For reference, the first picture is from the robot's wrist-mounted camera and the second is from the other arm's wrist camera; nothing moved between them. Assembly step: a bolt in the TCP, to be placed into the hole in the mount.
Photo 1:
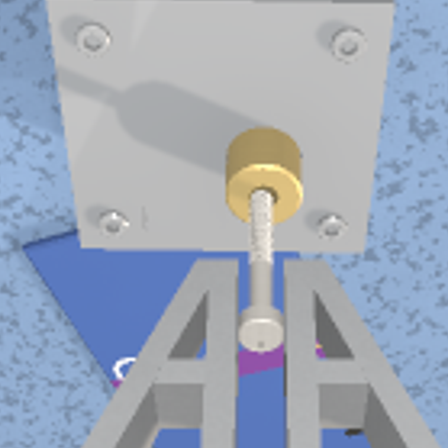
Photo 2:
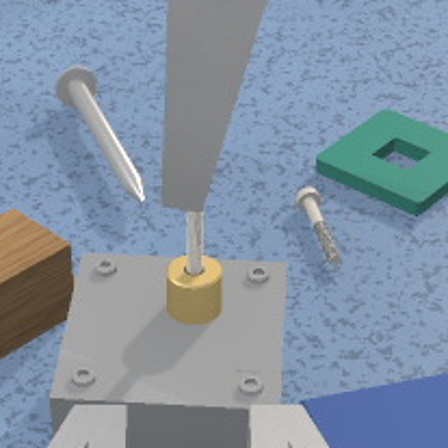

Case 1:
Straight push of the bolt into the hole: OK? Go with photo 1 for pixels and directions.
Yes. It's lined up and straight, so slide it straight in.
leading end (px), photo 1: (261, 198)
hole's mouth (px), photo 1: (263, 197)
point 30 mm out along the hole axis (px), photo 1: (264, 357)
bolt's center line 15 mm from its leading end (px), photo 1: (261, 271)
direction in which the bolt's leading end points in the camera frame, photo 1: [0.00, -0.72, 0.70]
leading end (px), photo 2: (194, 269)
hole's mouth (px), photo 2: (194, 269)
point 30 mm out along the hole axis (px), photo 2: (195, 126)
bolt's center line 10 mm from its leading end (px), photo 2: (194, 225)
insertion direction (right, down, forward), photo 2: [0.00, 0.68, 0.73]
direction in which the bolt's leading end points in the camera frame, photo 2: [0.00, 0.68, 0.73]
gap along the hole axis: 0.2 mm
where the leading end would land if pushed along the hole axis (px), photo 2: (194, 270)
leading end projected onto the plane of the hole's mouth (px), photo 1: (261, 197)
